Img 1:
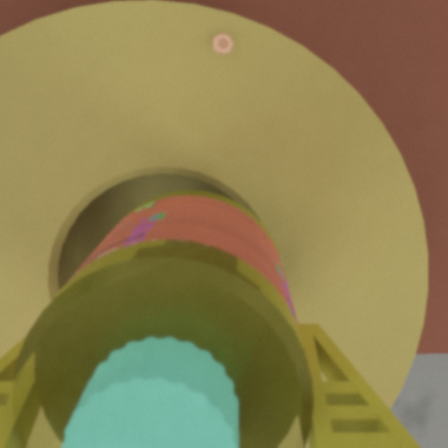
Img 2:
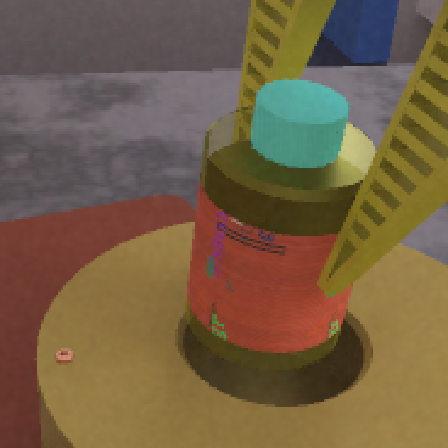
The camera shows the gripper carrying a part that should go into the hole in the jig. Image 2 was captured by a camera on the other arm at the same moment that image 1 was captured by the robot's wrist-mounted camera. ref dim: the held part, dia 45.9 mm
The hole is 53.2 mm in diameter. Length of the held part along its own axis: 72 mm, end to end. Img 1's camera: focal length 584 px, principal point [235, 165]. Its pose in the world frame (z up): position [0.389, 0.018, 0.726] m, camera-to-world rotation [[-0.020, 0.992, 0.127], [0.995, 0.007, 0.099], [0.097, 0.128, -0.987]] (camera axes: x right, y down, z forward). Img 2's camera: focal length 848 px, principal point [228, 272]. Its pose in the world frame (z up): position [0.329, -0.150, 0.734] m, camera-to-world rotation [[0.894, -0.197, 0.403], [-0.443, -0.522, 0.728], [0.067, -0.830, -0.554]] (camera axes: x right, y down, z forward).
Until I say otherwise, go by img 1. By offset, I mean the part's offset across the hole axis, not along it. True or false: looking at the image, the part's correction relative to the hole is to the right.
False
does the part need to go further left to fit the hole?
yes
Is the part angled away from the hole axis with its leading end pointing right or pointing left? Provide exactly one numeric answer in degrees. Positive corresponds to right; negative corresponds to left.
5.5
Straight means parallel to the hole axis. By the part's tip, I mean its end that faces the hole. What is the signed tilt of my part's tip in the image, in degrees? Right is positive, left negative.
5.5°
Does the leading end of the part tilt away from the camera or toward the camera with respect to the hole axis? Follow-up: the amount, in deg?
0.3° toward
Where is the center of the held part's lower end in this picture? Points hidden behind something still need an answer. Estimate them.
[191, 279]
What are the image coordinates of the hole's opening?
[163, 278]
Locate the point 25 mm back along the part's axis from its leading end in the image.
[182, 318]
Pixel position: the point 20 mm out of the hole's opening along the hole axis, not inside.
[161, 307]
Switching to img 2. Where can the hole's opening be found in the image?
[274, 339]
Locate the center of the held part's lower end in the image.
[262, 319]
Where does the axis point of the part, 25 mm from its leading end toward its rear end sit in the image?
[274, 253]
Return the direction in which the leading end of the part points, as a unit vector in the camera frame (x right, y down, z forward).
[-0.11, 0.78, 0.62]
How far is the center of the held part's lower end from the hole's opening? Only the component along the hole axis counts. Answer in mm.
2 mm
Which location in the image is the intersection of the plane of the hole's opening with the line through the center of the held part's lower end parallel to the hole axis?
[261, 325]
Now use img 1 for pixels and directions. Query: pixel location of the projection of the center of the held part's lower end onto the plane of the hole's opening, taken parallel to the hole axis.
[191, 276]
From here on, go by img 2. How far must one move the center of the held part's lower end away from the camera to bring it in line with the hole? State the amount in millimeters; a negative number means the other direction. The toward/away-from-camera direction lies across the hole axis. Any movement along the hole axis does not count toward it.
-6
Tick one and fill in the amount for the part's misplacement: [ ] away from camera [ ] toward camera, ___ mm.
Away from camera, 6 mm
